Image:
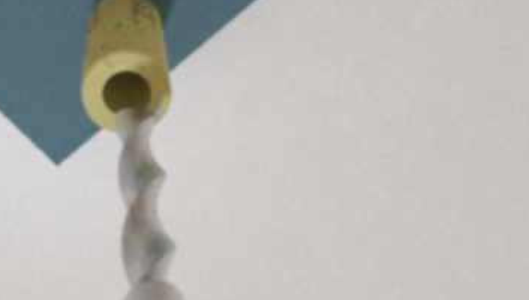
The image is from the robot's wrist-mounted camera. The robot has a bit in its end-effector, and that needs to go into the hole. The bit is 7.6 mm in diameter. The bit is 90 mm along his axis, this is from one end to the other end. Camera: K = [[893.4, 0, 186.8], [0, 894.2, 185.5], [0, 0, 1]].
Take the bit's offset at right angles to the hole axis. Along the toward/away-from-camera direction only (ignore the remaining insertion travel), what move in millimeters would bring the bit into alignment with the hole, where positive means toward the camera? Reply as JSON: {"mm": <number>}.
{"mm": 2.9}
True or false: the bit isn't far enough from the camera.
False
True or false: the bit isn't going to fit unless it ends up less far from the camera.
True
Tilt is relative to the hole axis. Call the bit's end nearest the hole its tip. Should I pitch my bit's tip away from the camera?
Yes.
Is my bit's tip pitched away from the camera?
No.
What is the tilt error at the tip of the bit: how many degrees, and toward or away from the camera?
5° toward the camera
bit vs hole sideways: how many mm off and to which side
1.6 mm, right
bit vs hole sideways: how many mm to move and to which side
1.6 mm, left
